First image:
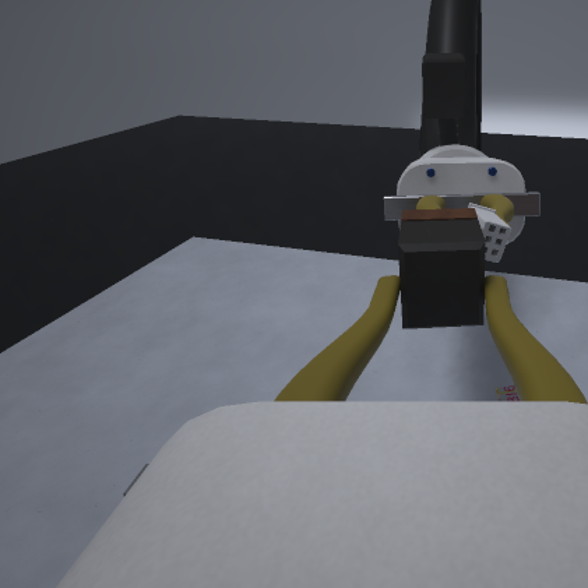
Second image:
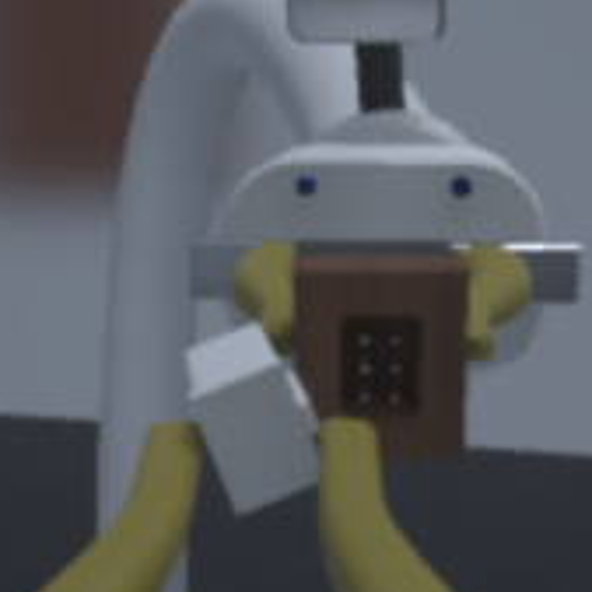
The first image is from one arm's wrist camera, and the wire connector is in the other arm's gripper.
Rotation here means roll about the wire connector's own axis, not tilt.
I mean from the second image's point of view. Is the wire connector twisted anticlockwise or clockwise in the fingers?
anticlockwise
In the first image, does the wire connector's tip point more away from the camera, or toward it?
toward
